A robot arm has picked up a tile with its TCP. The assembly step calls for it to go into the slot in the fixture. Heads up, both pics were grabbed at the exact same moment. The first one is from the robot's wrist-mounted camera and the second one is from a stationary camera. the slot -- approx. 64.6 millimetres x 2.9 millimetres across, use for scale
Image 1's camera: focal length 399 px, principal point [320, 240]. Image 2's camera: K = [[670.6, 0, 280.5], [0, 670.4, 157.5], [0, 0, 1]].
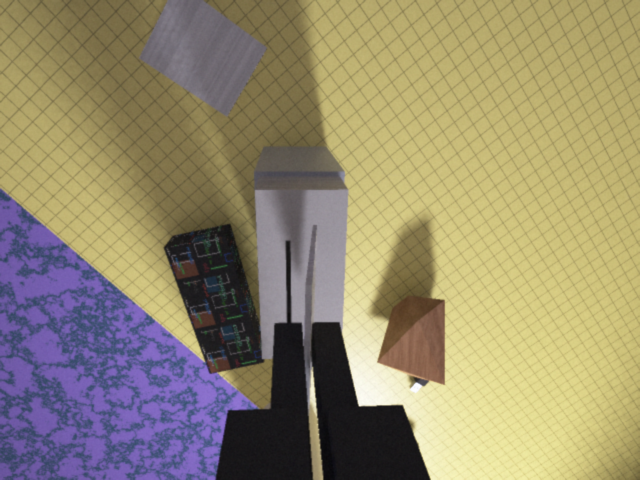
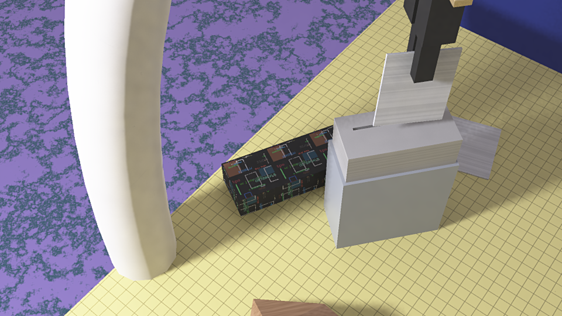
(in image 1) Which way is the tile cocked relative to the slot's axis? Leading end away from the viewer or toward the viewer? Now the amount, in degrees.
4.4° away
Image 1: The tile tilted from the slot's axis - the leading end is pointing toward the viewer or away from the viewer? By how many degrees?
4.4° away
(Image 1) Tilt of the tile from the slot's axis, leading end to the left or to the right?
right
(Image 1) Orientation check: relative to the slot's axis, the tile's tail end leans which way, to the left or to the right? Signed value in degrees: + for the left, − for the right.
5.2
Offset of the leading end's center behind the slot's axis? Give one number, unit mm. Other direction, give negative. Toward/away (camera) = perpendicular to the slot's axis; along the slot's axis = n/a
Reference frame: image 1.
-12
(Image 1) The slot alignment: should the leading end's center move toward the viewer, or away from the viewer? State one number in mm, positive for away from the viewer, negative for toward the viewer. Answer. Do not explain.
12
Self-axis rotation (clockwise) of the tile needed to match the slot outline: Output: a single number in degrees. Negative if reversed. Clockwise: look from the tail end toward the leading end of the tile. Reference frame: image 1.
-1.1
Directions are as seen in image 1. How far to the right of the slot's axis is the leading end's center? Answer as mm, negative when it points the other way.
14
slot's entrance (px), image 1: [288, 292]
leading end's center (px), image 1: [313, 282]
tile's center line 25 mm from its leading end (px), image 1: [311, 302]
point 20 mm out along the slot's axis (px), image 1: [289, 310]
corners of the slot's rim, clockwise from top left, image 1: [285, 240], [290, 240], [291, 339], [287, 340]
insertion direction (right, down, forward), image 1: [-0.08, -0.35, 0.93]
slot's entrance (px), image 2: [387, 123]
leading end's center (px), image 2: [407, 122]
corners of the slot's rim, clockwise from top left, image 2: [352, 128], [420, 116], [421, 119], [353, 130]
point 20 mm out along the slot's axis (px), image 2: [389, 109]
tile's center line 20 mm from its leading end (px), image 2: [411, 105]
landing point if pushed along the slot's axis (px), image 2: [405, 132]
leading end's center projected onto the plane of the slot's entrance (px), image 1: [311, 271]
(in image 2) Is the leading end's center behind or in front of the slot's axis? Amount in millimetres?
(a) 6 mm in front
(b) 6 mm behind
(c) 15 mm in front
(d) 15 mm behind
a
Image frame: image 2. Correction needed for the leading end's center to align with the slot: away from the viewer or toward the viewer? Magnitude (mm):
6 mm away
